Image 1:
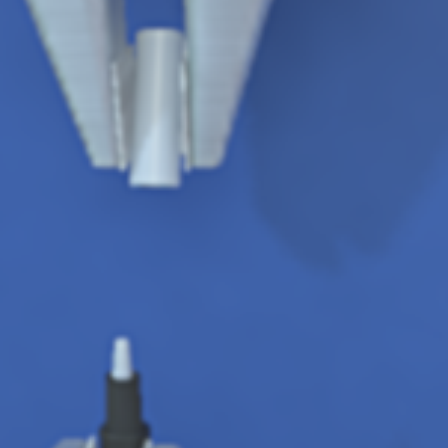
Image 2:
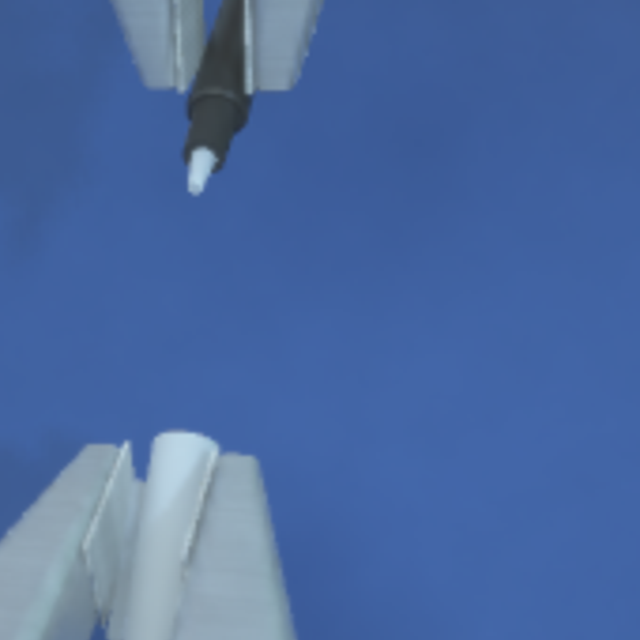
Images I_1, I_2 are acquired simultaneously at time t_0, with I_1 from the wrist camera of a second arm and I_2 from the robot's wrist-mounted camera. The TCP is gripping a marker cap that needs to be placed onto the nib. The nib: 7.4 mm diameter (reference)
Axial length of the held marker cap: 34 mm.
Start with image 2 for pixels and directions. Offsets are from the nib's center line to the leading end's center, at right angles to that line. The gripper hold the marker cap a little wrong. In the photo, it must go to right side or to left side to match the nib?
Left side
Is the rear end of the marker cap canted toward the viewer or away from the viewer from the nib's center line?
away
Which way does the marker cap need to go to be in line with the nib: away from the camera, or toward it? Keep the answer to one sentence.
It needs to go toward the camera.
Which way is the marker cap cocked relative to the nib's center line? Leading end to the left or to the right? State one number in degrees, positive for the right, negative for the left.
-3
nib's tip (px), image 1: (121, 340)
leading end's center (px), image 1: (154, 185)
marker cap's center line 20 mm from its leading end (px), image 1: (158, 94)
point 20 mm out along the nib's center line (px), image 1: (120, 233)
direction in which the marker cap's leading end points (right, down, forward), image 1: [-0.03, 0.98, 0.20]
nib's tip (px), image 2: (194, 188)
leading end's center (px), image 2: (187, 444)
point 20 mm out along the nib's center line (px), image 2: (166, 289)
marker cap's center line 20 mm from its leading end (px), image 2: (168, 566)
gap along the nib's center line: 25.8 mm
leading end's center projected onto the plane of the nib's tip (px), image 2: (215, 317)
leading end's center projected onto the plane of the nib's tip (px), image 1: (154, 301)
